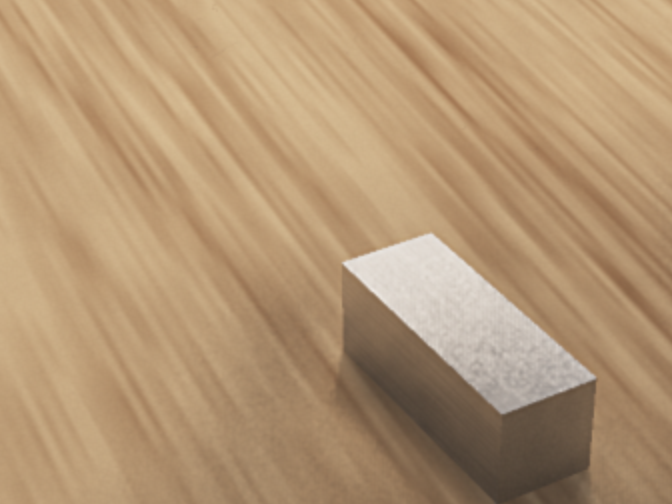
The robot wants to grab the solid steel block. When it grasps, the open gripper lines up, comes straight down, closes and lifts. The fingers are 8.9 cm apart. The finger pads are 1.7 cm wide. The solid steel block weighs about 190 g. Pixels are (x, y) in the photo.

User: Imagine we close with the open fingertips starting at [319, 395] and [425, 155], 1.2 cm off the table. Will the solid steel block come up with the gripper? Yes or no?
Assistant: No
